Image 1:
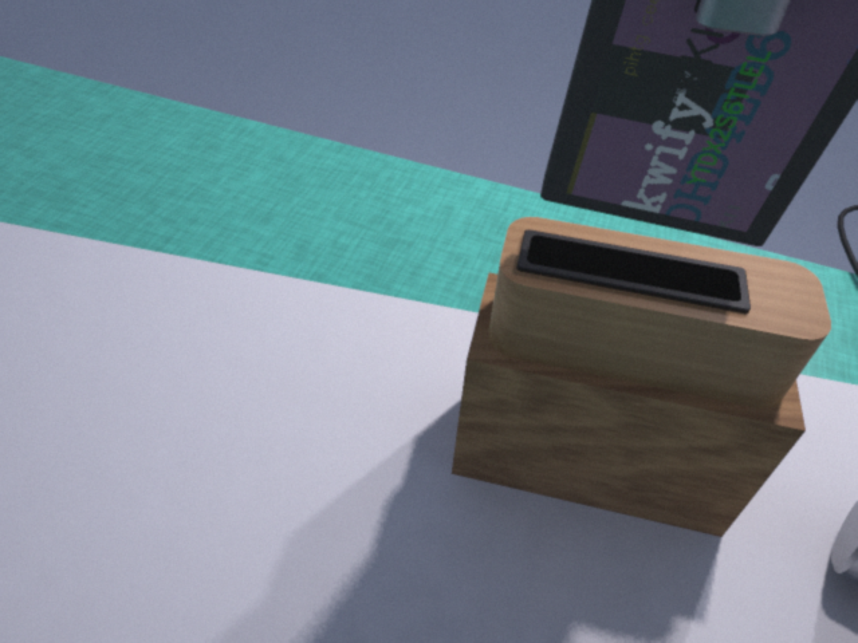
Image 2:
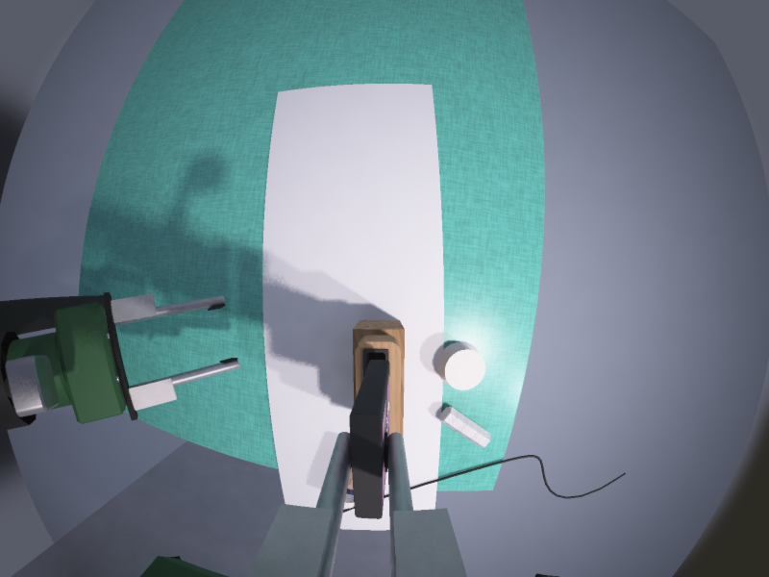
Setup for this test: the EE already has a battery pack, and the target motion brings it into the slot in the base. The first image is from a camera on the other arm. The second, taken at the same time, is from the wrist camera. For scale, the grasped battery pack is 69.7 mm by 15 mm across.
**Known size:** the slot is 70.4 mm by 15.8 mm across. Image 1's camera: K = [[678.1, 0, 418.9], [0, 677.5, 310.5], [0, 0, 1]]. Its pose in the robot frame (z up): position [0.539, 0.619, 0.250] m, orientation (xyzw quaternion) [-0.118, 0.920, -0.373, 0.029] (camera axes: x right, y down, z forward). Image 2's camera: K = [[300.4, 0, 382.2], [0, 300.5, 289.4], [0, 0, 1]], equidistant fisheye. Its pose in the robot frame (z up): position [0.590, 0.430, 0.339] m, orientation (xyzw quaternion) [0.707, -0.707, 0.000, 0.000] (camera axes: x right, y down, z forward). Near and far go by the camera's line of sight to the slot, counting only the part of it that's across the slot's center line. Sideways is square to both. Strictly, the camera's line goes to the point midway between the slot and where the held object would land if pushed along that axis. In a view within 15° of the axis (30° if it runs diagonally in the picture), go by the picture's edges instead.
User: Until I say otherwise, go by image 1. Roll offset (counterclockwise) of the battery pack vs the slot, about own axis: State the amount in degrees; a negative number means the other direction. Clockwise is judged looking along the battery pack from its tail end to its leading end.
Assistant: 0
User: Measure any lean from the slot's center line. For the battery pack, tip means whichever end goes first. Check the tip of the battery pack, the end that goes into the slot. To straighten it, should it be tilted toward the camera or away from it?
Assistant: Toward the camera
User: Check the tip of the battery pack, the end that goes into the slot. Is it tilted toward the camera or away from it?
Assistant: Away from it
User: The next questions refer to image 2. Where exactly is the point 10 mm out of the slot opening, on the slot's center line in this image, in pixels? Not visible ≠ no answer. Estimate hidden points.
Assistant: x=375, y=397
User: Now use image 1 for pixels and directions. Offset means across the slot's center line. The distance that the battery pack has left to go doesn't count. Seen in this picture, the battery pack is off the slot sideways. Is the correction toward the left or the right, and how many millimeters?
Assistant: Toward the right, 0.7 mm
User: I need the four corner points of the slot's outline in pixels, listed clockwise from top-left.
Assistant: x=531, y=234, x=738, y=271, x=742, y=303, x=525, y=262
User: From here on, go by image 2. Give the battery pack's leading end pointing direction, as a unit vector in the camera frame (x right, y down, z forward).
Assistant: [0.06, -0.05, 1.00]
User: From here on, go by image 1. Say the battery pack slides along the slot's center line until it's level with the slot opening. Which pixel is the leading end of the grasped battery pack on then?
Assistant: x=632, y=260
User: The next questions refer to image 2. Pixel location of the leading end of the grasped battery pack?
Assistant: x=379, y=402
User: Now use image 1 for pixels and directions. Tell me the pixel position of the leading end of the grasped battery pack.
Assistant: x=650, y=208
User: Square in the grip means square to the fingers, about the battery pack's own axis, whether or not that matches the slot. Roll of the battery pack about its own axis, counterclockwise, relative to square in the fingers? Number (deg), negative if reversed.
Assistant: 0
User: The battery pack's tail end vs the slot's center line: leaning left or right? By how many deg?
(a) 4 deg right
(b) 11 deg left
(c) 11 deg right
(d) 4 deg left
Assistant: a
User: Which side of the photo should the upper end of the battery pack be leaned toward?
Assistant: The left.
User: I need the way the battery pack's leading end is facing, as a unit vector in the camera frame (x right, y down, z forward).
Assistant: [-0.07, 0.64, 0.77]
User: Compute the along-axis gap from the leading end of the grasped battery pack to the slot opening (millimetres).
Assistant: 22.2 mm
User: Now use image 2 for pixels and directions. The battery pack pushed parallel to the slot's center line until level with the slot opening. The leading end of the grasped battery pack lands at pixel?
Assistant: x=379, y=392
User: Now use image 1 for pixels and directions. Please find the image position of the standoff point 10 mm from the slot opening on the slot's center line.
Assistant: x=640, y=244
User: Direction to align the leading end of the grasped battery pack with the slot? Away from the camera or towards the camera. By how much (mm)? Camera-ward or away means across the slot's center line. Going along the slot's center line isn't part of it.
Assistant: towards, 3.1 mm
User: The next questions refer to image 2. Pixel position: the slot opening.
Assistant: x=376, y=393
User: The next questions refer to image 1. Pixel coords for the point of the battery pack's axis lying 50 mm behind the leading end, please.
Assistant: x=713, y=64
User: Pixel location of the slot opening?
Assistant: x=632, y=267
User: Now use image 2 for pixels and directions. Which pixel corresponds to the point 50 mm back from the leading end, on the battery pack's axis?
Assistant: x=373, y=435
